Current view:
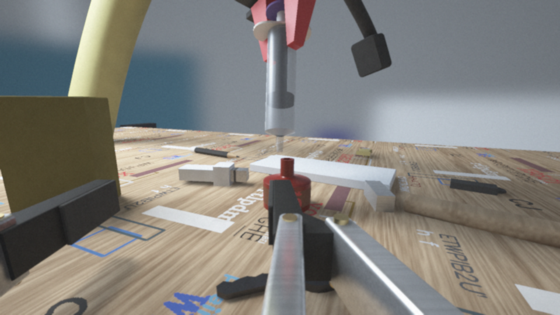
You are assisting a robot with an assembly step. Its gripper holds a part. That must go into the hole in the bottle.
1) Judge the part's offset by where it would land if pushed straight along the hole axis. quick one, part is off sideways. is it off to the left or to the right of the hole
to the left
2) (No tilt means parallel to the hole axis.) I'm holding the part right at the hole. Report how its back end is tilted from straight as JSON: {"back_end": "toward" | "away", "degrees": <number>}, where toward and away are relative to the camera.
{"back_end": "away", "degrees": 20}
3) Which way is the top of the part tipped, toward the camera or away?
away
